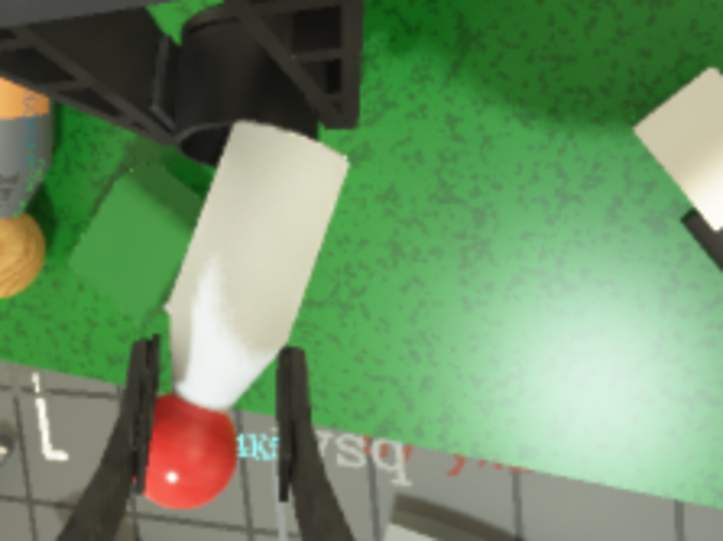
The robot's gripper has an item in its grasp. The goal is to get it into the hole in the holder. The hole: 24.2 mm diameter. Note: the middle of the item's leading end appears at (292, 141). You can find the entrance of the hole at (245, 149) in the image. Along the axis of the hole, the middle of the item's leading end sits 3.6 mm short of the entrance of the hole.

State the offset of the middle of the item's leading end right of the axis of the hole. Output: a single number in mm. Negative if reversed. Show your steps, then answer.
Leading end at (292, 141), hole at (245, 149)
Gap along the axis ≈ 3.6 mm
Pushed straight in, it lands at (292, 121)
Its miss has a component of 45.9 px right
Scale that way ≈ 5.72 px/mm
Offset = 45.9 / 5.72 = 8.0 mm
Answer: 8.0

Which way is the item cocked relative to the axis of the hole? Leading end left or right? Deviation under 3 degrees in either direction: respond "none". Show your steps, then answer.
Leading end at (292, 141)
50 mm back along its center line: (188, 431)
If it were straight, that would be at (283, 455)
The difference has a component of 97.3 px left
At about 6.43 px/mm, that's 97.3 / 6.43 = 15.1 mm
Its tail end leans asin(15.1 / 50) = 18° that way, so its leading end points right
Answer: right

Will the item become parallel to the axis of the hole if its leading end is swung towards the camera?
no

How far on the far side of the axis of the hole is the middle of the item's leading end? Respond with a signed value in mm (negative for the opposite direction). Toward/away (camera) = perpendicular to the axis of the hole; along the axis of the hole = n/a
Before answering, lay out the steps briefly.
Leading end at (292, 141), hole at (245, 149)
Gap along the axis ≈ 3.6 mm
Pushed straight in, it lands at (292, 121)
Its miss has a component of 29.4 px towards the camera
Scale that way ≈ 1.94 px/mm
Offset = 29.4 / 1.94 = 15.2 mm
Answer: -15.2
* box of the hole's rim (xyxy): [179, 126, 311, 169]
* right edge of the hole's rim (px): (312, 151)
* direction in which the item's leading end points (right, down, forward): [0.34, -0.93, 0.12]
